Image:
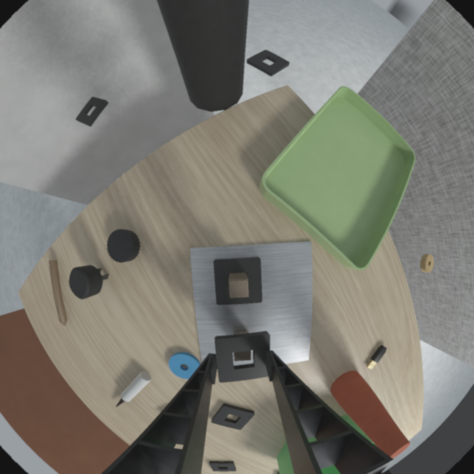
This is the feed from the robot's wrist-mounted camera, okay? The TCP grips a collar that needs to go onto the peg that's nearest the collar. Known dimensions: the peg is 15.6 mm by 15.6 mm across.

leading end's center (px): [242, 356]
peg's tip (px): [242, 355]
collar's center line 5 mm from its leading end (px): [243, 359]
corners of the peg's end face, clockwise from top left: [234, 349], [249, 348], [250, 360], [235, 361]
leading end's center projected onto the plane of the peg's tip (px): [242, 351]

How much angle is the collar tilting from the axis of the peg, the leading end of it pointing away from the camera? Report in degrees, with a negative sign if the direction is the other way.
3

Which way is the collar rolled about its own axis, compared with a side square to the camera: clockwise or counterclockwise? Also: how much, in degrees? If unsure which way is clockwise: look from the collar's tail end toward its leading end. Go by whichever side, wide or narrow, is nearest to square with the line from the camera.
clockwise, 13°

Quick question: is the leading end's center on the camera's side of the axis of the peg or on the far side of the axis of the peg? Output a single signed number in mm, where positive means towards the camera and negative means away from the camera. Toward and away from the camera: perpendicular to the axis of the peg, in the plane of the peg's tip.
4.1

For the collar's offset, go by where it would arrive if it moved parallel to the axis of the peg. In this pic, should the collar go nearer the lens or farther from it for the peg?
Farther

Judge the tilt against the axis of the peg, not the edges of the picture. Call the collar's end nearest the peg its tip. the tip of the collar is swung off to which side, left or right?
left

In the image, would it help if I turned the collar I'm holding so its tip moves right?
Yes
